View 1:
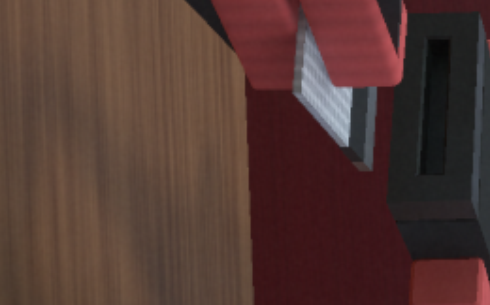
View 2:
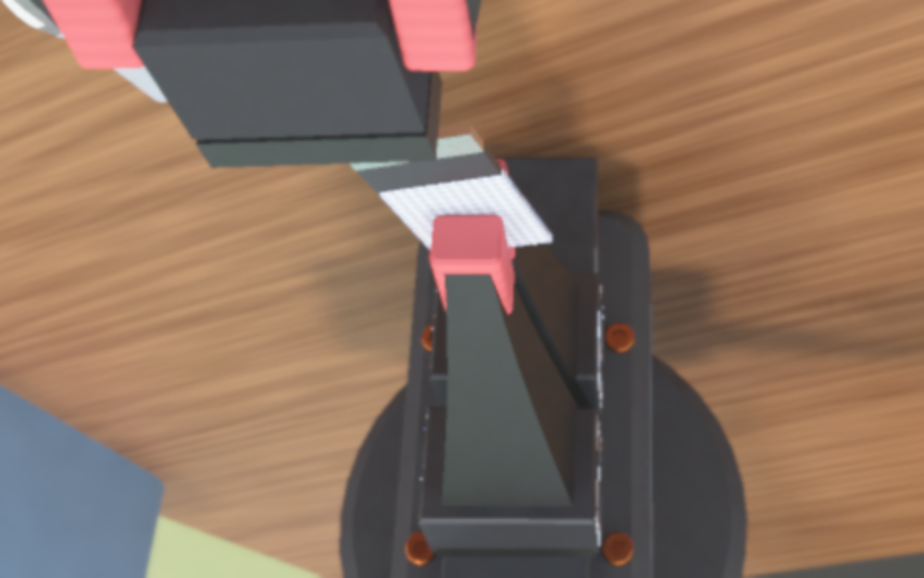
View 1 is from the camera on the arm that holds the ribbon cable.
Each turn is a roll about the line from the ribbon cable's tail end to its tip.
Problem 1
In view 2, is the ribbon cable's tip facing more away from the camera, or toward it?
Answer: Toward
